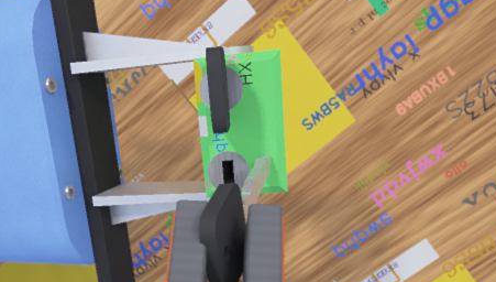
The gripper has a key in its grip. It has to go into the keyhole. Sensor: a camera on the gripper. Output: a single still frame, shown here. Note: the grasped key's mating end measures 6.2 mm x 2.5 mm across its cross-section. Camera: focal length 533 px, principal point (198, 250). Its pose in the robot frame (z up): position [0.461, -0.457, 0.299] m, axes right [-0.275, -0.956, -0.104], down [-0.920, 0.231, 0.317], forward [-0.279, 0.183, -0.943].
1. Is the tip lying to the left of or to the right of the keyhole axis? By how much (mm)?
right, 10.8 mm
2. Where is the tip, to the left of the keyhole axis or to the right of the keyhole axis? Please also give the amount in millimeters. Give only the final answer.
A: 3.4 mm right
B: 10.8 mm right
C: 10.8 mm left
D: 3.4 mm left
B
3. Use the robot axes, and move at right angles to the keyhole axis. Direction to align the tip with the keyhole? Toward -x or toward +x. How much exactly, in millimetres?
-x, 1.1 mm
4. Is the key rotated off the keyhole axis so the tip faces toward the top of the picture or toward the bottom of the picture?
up
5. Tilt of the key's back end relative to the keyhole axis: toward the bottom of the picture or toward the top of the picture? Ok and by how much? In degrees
down, 16°
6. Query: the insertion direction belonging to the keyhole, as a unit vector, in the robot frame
[0.00, 0.00, -1.00]
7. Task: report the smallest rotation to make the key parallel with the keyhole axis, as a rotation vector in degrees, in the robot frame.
[16, 12, 0]
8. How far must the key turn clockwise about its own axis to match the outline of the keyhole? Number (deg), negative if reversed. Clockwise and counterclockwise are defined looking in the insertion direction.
2
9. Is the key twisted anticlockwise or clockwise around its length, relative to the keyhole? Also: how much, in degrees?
anticlockwise, 2°
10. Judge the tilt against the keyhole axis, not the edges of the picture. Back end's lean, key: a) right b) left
b
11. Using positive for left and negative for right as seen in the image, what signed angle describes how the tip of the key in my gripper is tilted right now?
-12°
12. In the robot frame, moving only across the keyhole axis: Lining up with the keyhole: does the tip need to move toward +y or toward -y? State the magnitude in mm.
+y, 11.6 mm
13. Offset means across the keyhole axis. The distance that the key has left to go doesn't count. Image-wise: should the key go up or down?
Down
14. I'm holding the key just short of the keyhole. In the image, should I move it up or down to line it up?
down
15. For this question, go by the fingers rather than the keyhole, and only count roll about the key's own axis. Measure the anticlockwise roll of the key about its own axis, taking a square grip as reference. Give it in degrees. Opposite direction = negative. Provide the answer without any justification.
12
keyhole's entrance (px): (228, 172)
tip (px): (266, 158)
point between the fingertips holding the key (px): (227, 226)
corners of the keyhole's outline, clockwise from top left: (221, 160), (232, 159), (234, 183), (223, 184)
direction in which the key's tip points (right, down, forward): [0.30, -0.55, 0.78]
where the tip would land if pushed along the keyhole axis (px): (266, 157)
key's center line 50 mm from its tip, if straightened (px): (270, 197)
